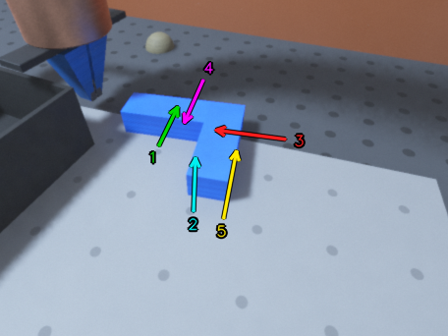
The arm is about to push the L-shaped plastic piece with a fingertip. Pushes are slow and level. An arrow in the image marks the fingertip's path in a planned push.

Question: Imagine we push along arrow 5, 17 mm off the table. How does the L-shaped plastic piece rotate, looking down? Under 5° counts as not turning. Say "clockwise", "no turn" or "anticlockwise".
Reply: anticlockwise

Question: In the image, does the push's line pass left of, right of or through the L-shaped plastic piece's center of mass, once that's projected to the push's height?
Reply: Right of it

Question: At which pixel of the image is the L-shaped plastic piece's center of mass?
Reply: (194, 132)

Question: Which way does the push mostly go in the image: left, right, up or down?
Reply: up

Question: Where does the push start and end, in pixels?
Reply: From (223, 218) to (236, 151)
